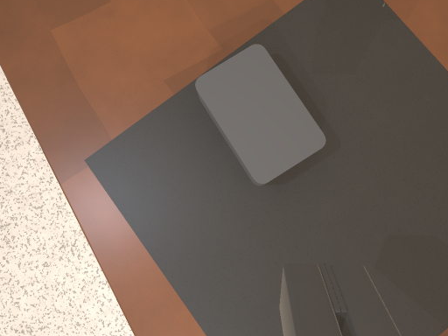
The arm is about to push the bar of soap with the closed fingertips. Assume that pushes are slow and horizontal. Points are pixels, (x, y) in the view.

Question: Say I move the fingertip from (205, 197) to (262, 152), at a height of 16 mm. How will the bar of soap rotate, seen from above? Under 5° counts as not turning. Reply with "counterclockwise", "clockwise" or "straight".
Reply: counterclockwise
